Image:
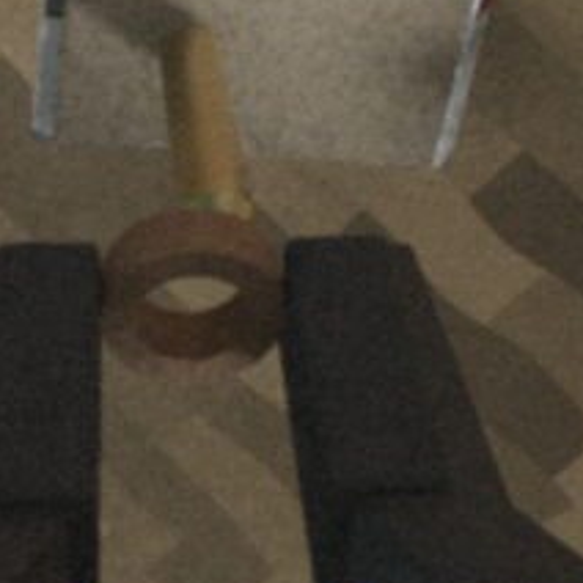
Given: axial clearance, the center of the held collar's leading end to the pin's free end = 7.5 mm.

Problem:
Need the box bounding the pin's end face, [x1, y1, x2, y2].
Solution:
[194, 212, 243, 252]

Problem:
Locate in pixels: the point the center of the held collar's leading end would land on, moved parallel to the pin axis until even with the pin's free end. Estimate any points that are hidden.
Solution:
[183, 223]

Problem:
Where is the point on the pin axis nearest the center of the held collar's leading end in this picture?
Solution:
[227, 281]

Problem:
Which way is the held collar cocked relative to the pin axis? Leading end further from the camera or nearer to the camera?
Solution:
nearer

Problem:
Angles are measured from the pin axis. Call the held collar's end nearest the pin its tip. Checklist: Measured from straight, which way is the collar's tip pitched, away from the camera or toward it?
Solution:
The tip is pitched 6° toward the camera.

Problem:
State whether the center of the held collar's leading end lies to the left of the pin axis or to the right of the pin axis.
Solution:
left

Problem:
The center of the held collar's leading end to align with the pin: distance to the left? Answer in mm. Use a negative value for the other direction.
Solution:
-3.4

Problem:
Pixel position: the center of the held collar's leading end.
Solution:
[189, 271]

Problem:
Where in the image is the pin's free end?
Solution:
[219, 232]

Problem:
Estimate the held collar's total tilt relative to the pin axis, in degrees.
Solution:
7
